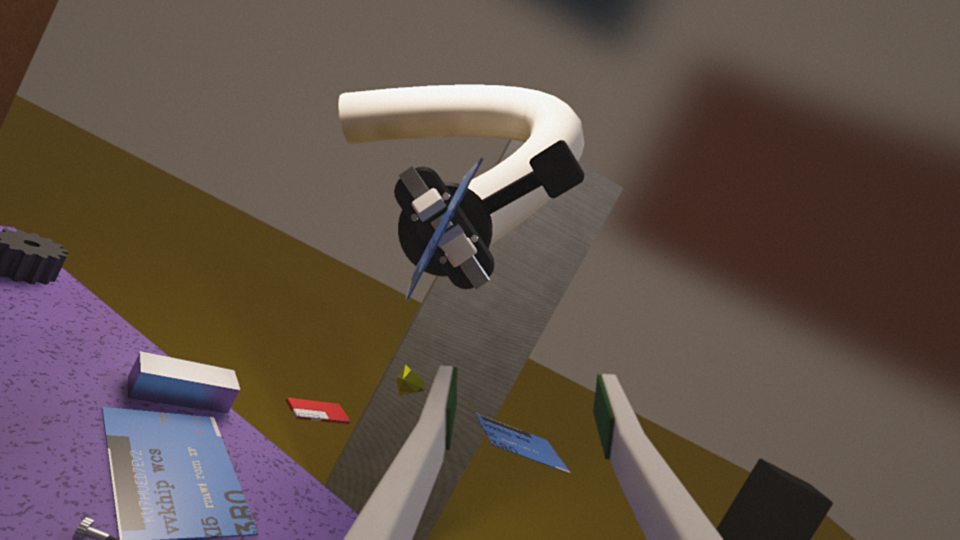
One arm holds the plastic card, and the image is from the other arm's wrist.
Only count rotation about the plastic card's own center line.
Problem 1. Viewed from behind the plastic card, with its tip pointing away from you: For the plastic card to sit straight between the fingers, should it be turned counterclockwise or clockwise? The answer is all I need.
Counterclockwise
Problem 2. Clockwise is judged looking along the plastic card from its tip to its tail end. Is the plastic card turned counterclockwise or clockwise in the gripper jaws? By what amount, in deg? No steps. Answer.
Counterclockwise, 28 degrees
